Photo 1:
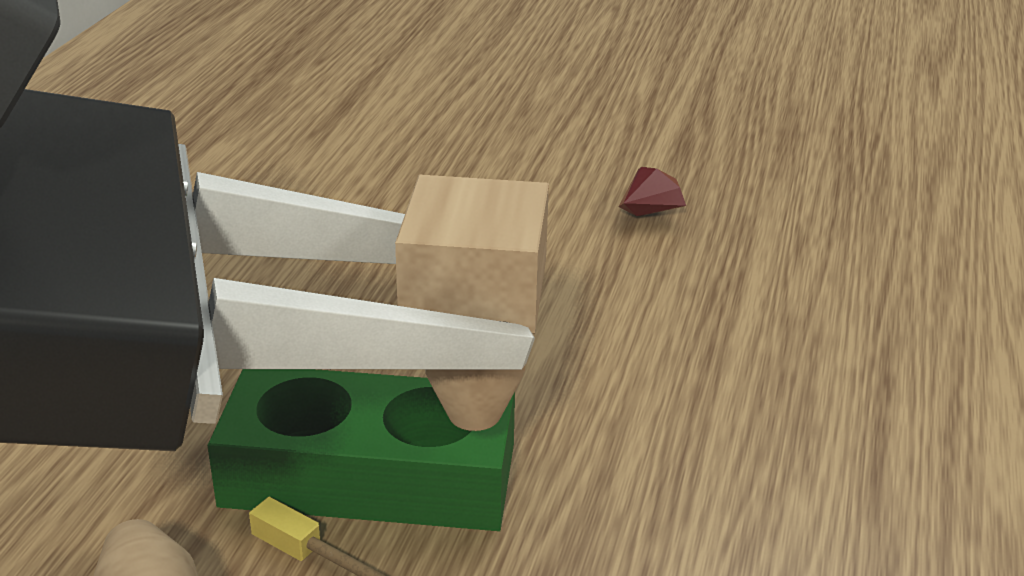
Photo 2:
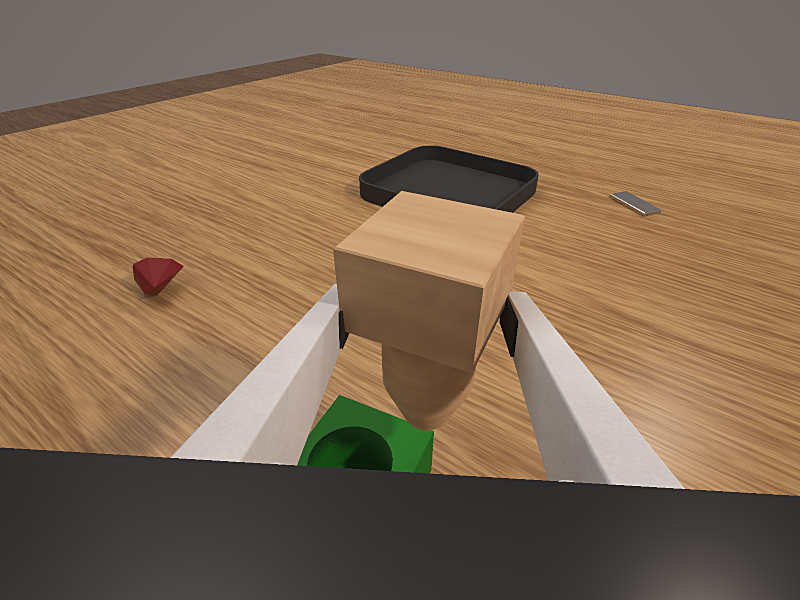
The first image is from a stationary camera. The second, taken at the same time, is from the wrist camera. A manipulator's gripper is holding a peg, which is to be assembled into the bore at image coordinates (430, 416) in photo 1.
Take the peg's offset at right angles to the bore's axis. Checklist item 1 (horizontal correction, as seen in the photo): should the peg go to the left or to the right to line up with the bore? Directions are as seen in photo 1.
Left
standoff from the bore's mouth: 21.4 mm

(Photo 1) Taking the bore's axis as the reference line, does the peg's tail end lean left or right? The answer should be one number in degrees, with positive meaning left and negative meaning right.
0.0
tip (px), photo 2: (426, 411)
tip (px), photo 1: (474, 413)
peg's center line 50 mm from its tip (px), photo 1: (475, 283)
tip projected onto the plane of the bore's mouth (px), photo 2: (424, 446)
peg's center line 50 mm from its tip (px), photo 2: (431, 303)
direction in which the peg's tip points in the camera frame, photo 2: [-0.01, 0.80, 0.60]
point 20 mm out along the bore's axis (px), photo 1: (429, 369)
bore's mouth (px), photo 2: (350, 461)
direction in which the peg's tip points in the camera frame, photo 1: [-0.02, 0.84, 0.55]
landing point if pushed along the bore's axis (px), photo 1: (474, 464)

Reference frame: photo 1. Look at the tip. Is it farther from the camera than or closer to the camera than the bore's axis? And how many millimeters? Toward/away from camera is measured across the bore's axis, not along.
closer, 25.7 mm

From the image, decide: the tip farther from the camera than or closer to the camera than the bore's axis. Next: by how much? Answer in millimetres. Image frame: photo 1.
closer, 25.7 mm

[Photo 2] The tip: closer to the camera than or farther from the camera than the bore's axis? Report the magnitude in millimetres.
farther, 4.9 mm
